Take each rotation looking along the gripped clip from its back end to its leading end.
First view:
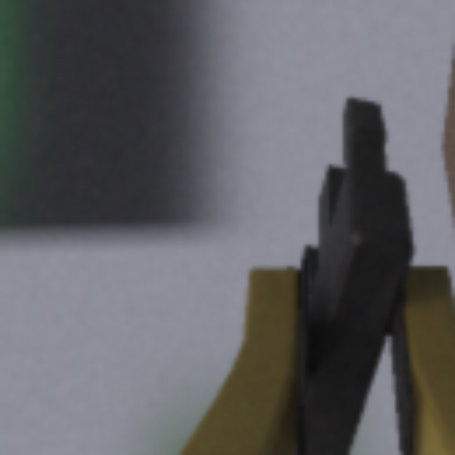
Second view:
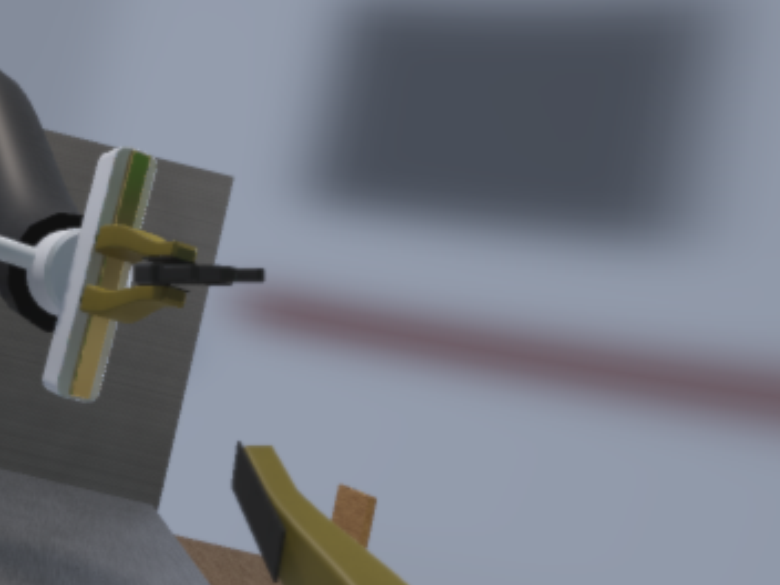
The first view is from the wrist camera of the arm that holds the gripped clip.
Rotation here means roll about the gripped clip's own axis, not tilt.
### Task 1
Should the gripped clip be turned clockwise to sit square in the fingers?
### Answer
No

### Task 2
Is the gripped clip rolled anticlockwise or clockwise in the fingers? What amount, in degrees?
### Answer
Clockwise, 14°
